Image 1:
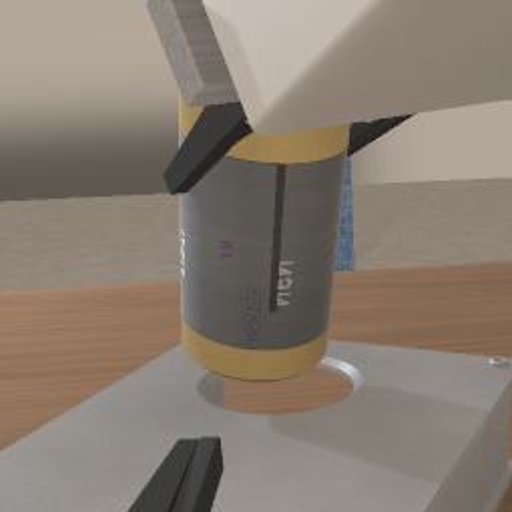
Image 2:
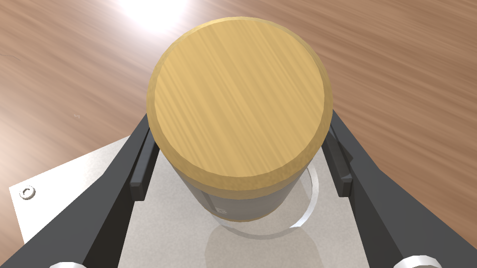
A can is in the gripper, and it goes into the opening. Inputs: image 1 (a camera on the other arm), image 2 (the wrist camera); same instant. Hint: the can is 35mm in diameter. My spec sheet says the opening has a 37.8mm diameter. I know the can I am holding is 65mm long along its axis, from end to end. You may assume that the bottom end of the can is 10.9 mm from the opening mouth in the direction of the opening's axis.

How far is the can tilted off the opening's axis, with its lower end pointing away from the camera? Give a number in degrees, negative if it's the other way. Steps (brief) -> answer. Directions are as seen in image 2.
If it were straight, the can would be seen about 26° from end-on
It's seen about 12° from end-on
Its rear end leans 26 - 12 = 14° towards the camera, so its lower end points away from the camera
=> 14
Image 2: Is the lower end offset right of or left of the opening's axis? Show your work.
Lower end at (240, 169), opening at (259, 182)
Gap along the axis ≈ 10.9 mm
Pushed straight in, it lands at (240, 183)
Its miss has a component of 19.3 px left
Scale that way ≈ 2.81 px/mm
Offset = 19.3 / 2.81 = 6.9 mm
=> left
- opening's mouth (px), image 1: (280, 381)
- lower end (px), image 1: (254, 347)
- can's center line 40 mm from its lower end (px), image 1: (262, 188)
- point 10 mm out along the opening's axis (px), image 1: (277, 344)
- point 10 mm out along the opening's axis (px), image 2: (261, 169)
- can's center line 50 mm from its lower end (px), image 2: (239, 120)
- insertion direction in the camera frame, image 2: [-0.01, 0.52, 0.86]
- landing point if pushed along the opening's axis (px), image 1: (258, 389)
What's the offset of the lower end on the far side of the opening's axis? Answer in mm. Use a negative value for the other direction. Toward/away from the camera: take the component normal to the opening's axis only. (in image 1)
-4.2
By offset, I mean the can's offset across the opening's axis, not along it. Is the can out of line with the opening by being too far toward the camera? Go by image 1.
Yes
